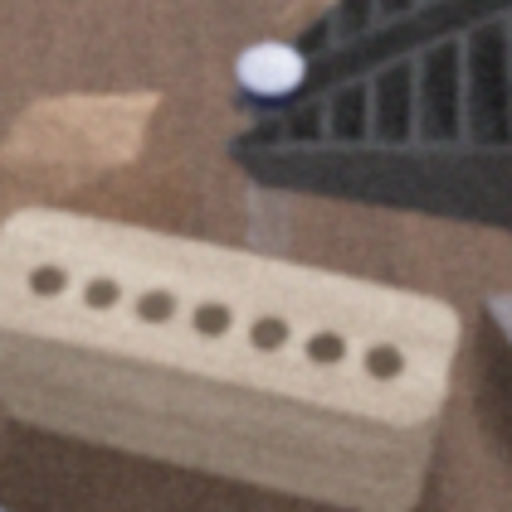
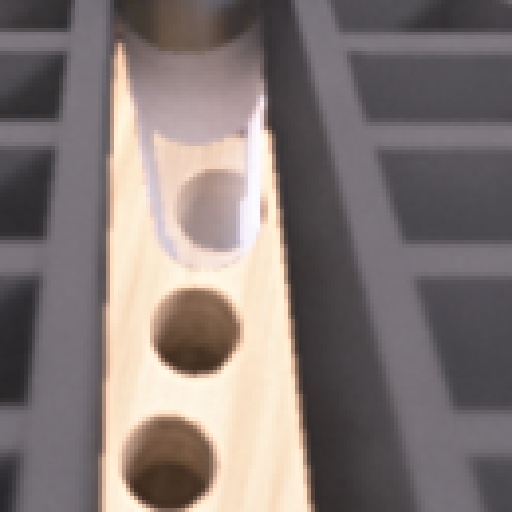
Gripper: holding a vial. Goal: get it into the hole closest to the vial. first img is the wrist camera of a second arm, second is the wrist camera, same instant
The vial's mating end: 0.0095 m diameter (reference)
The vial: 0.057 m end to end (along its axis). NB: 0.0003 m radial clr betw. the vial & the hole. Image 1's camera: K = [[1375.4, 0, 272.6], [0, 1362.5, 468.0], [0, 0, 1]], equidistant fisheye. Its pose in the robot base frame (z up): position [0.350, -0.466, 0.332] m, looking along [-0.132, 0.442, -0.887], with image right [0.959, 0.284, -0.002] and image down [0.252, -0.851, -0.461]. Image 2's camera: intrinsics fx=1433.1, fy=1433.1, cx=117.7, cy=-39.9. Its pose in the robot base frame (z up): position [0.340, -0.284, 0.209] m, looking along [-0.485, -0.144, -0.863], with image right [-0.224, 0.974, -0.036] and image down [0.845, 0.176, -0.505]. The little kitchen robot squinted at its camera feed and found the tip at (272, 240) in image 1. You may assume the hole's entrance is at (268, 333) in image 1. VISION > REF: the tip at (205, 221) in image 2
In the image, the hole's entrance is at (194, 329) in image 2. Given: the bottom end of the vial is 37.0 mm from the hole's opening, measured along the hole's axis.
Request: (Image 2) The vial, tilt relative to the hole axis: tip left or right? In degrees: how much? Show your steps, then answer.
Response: Tip at (205, 221)
30 mm back along its center line: (195, 71)
If it were straight, that would be at (212, 73)
The difference has a component of 17.3 px left
At about 14.31 px/mm, that's 17.3 / 14.31 = 1.2 mm
Its top leans asin(1.2 / 30) = 2° that way, so its tip points right
=> Right, 2°

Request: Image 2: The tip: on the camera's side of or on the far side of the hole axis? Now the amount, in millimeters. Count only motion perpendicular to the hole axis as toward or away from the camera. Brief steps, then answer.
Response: Image 2: tip at (205, 221), hole at (194, 329)
Image 1: tip at (272, 240), hole at (268, 333)
Let g be the gap along the axis, d the offset away from image 2's camera, and s the offset to the right in image 2
s ≈ 0.7 mm
In image 2 it looks 9.2 mm out along the axis: 0.27 g + 0.96 d - 0.01 s = 9.2
In image 1 it looks 20.7 mm out along the axis: 0.55 g + 0.11 d + 0.83 s = 20.7
Solving: g = 36.7 mm, d = -0.7 mm
=> Camera's side, 0.7 mm
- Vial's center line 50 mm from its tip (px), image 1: (270, 93)
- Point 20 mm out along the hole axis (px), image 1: (268, 286)
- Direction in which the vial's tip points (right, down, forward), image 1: [0.01, 0.43, 0.90]
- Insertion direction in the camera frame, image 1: [0.00, 0.46, 0.89]
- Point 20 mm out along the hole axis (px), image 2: (196, 272)
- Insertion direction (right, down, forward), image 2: [0.04, 0.50, 0.86]
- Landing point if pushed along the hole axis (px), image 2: (200, 338)
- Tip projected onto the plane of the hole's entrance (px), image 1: (272, 331)

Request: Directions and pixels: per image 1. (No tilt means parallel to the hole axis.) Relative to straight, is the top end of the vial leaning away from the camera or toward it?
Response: It leans 2 degrees toward the camera.
